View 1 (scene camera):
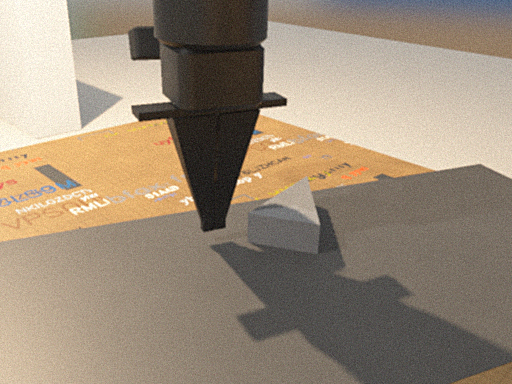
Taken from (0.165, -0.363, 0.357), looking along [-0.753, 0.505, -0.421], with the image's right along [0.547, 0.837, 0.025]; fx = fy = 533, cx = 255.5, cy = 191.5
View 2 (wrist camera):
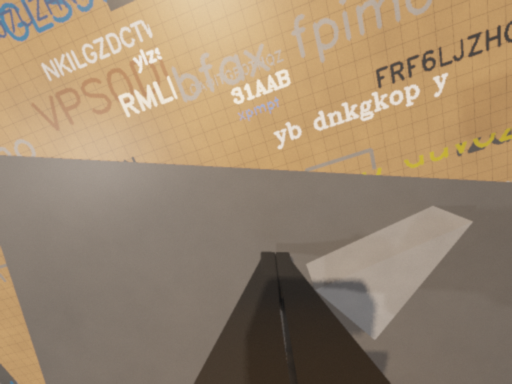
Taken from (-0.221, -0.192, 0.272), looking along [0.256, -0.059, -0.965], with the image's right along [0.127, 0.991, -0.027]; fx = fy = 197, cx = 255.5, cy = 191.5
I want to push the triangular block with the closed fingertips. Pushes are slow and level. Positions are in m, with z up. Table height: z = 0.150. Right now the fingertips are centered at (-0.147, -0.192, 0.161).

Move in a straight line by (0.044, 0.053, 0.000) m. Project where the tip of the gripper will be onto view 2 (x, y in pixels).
(358, 305)

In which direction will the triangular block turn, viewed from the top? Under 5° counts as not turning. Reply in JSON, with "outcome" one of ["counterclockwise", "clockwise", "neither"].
{"outcome": "counterclockwise"}
